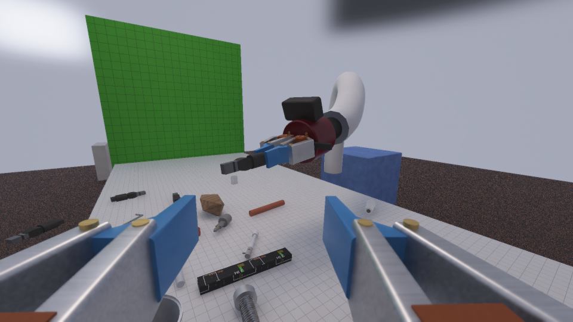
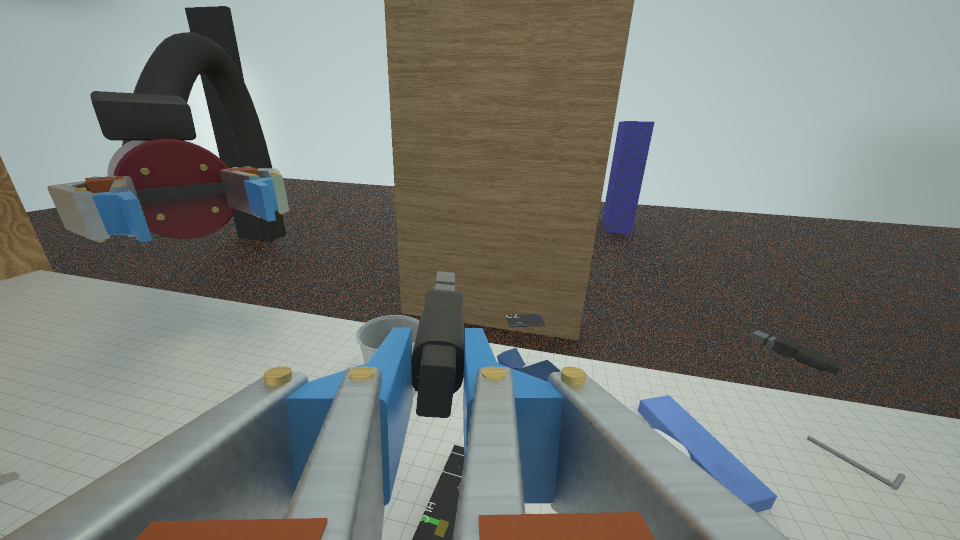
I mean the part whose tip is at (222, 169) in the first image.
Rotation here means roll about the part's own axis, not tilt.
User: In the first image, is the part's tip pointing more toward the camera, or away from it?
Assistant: toward

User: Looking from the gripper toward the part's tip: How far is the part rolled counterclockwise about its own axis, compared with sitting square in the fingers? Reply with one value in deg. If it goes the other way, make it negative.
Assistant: -6

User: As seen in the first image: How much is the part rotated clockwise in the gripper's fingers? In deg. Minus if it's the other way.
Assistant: -6
